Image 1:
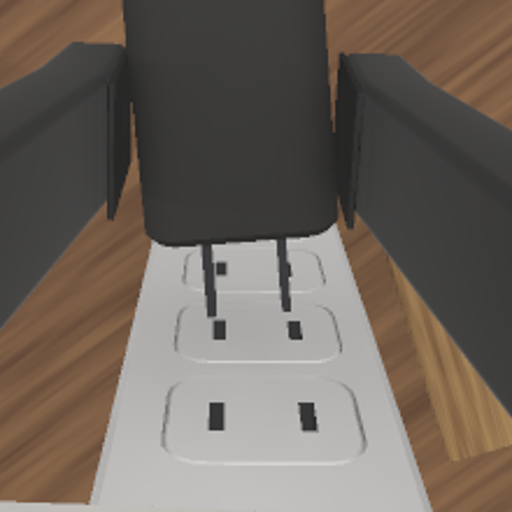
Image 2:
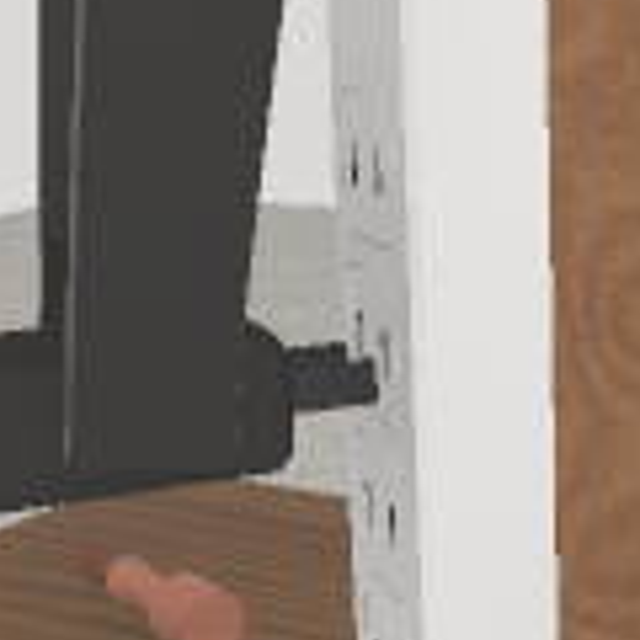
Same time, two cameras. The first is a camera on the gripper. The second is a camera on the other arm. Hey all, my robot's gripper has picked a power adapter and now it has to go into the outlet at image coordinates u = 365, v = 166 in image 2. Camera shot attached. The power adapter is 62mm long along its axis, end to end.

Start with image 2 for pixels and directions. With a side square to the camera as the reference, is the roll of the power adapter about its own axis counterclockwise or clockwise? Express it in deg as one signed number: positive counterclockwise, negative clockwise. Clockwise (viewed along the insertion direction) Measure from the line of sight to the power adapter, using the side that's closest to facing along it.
-14
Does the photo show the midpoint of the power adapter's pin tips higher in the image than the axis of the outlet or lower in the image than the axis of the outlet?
lower
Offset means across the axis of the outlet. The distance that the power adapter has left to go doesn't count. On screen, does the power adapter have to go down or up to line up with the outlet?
Up
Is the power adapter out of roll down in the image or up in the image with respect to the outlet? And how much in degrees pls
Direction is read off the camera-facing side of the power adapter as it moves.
0 degrees
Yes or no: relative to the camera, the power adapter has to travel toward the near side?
Yes
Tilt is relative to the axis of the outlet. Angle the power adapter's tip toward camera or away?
toward
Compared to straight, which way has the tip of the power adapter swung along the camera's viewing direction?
Away from the camera
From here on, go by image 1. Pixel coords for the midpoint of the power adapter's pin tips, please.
(249, 307)
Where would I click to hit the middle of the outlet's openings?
(262, 416)
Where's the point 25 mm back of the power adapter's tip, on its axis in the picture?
(237, 167)
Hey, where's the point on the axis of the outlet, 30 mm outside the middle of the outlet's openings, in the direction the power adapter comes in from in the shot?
(265, 209)
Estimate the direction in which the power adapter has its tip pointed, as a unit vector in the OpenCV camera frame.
[0.08, 0.99, 0.15]
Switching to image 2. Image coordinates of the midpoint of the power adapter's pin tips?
(360, 371)
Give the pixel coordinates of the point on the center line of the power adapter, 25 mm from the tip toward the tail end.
(193, 393)
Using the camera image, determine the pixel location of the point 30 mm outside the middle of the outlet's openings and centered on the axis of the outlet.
(155, 184)
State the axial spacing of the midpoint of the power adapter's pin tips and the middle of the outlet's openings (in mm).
2.3
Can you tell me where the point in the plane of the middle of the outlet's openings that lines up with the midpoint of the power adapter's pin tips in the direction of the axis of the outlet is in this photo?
(376, 369)
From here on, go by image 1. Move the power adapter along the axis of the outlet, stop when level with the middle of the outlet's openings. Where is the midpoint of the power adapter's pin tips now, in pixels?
(249, 320)
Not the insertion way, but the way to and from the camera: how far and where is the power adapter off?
29.3 mm too far from the camera
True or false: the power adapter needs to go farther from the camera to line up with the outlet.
False
